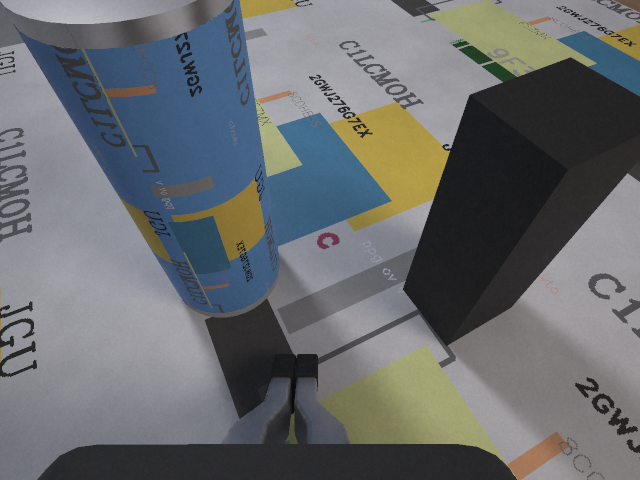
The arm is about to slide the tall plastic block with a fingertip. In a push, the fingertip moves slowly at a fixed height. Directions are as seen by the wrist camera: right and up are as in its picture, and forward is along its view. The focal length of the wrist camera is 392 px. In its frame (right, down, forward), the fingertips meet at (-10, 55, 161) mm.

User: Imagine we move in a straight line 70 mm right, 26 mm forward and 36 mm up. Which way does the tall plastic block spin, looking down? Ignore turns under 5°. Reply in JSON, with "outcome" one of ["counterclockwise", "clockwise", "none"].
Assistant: {"outcome": "clockwise"}

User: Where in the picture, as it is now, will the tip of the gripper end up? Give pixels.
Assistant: (447, 279)

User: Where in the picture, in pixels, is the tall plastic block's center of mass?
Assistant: (496, 230)

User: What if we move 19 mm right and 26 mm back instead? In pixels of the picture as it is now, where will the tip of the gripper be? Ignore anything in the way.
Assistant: (348, 398)
